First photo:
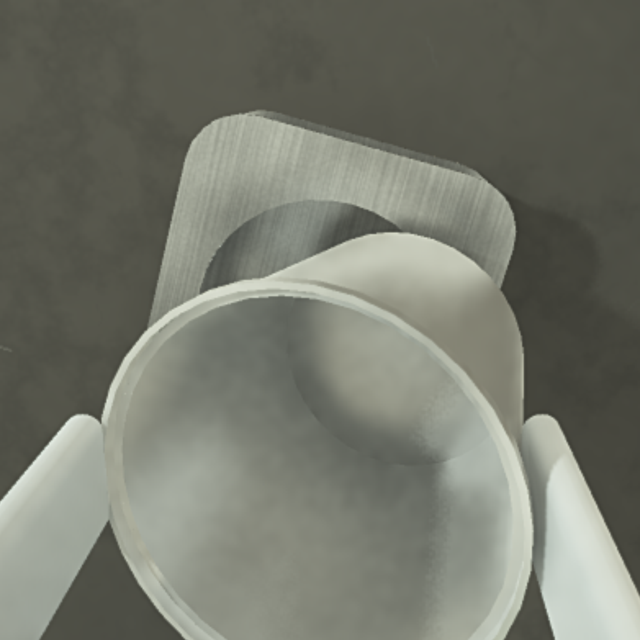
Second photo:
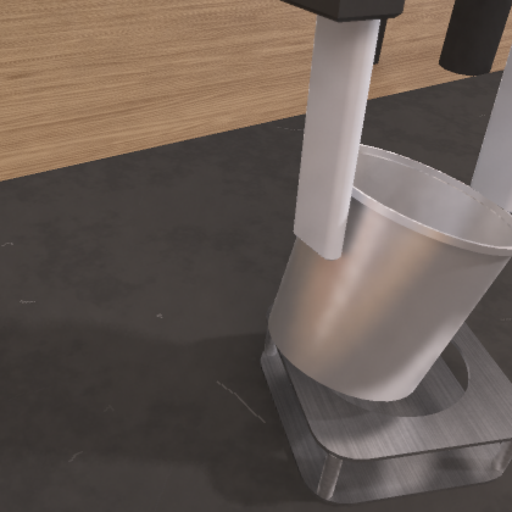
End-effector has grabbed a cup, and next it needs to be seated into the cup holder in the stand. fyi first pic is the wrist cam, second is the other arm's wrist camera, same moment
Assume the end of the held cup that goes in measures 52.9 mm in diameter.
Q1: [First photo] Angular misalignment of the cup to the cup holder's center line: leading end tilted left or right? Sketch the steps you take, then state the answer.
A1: Leading end at (398, 353)
50 mm back along its center line: (311, 482)
If it were straight, that would be at (407, 495)
The difference has a component of 96.3 px left
At about 7.09 px/mm, that's 96.3 / 7.09 = 13.6 mm
Its back end leans asin(13.6 / 50) = 16° that way, so its leading end points right
Final answer: Right
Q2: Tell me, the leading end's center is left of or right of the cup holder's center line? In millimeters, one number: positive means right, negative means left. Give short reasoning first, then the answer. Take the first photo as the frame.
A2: Leading end at (398, 353), cup holder at (320, 322)
Gap along the axis ≈ 7.3 mm
Pushed straight in, it lands at (397, 340)
Its miss has a component of 78.2 px right
Scale that way ≈ 4.45 px/mm
Offset = 78.2 / 4.45 = 17.6 mm
Final answer: 17.6
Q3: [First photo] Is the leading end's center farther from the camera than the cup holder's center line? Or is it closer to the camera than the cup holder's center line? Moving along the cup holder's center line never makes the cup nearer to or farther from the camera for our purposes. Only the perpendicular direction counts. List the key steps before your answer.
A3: The first photo: leading end at (398, 353), cup holder at (320, 322)
The second photo: leading end at (343, 346), cup holder at (387, 356)
Let g be the gap along the axis, d the offset away from the first photo's camera, and s the offset to the right in the first photo
s ≈ 17.6 mm
In the first photo it looks 2.2 mm out along the axis: 0.36 g + 0.92 d - 0.15 s = 2.2
In the second photo it looks -1.1 mm out along the axis: 0.77 g + 0.46 d - 0.45 s = -1.1
Solving: g = 7.5 mm, d = 2.3 mm
Final answer: Farther
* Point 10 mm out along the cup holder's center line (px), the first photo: (315, 339)
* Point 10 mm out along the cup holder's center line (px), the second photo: (394, 334)
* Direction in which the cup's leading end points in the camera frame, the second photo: [-0.32, 0.77, 0.55]
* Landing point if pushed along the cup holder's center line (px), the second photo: (339, 362)
